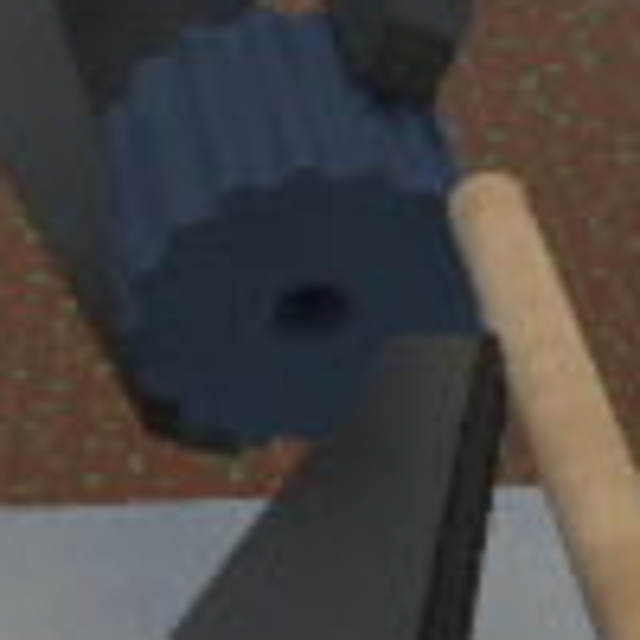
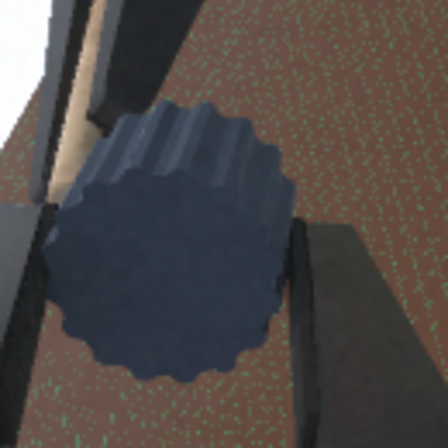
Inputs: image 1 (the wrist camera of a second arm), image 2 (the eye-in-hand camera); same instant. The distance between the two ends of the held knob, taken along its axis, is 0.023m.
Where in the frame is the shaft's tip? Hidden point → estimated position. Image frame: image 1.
x=484, y=203
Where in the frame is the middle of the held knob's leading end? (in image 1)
x=312, y=313
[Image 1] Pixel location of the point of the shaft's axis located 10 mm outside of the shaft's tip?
x=462, y=145
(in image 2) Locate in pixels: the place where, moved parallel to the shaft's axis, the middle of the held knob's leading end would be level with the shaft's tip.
x=189, y=176
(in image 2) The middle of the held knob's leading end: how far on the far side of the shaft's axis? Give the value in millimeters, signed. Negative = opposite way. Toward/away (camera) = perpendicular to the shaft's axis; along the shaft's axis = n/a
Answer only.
-7.4
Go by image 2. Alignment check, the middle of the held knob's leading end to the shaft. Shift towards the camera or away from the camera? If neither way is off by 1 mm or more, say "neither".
away
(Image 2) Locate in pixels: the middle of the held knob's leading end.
x=187, y=202
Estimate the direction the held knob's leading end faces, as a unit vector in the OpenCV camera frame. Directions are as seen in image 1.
[0.27, 0.65, -0.71]
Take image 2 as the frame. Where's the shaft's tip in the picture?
x=67, y=202
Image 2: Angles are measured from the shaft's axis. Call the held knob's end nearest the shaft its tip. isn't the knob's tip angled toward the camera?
no
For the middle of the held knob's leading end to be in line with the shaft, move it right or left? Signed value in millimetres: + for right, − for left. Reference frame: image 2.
-17.4
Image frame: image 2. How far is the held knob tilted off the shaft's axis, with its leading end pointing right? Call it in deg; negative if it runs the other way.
7.3
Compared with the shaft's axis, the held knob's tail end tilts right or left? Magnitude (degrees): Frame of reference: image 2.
left, 7.3 degrees
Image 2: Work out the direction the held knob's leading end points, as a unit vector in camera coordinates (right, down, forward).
[0.13, -0.42, 0.90]
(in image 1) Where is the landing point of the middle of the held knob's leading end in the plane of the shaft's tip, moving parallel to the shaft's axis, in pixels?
x=323, y=358
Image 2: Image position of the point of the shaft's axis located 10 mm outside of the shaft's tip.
x=59, y=239
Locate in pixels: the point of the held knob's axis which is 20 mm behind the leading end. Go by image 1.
x=273, y=171
